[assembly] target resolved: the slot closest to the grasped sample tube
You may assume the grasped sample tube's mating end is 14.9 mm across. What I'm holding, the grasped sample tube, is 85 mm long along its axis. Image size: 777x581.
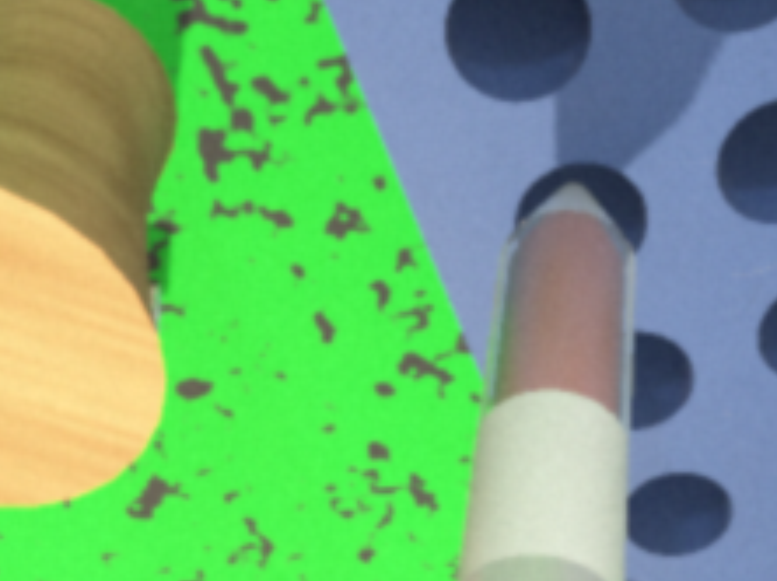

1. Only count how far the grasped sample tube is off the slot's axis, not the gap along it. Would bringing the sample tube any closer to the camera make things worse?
Yes
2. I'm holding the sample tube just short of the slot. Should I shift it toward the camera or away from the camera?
I should shift it away from the camera.
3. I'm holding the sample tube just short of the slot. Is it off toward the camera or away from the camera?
It's off toward the camera.
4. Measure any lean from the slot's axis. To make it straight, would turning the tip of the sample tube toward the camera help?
No
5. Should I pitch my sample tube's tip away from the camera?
Yes.
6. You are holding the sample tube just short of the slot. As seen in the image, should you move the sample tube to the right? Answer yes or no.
Yes
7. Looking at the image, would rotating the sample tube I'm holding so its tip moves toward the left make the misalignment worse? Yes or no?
No
